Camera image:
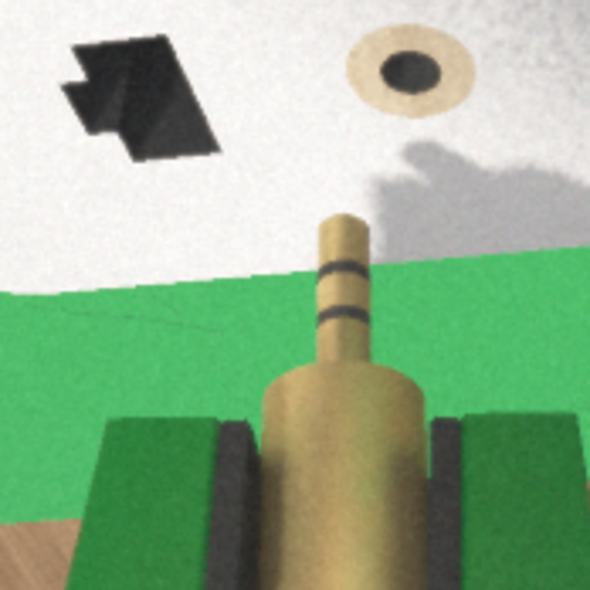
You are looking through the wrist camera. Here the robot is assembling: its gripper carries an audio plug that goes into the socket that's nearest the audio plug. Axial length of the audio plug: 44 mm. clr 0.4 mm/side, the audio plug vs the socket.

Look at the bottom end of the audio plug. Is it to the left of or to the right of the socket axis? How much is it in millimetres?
left, 3.7 mm

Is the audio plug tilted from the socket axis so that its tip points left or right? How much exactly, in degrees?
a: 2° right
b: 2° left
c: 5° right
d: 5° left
d

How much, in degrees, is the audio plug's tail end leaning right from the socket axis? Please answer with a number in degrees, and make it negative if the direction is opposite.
+5

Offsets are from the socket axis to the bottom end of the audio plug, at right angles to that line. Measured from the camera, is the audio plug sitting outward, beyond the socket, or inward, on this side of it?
Outward

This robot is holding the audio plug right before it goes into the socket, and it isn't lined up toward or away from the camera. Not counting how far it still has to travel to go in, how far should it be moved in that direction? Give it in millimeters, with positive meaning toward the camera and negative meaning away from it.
+4.5 mm
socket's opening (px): [410, 72]
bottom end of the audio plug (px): [343, 223]
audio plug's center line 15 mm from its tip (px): [344, 417]
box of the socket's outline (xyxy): [380, 49, 441, 94]
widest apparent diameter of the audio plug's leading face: 36 px
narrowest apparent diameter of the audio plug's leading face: 22 px
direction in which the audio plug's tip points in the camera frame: [-0.03, -0.88, 0.48]
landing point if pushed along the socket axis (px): [354, 112]
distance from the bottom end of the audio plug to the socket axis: 5.8 mm
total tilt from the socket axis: 5°
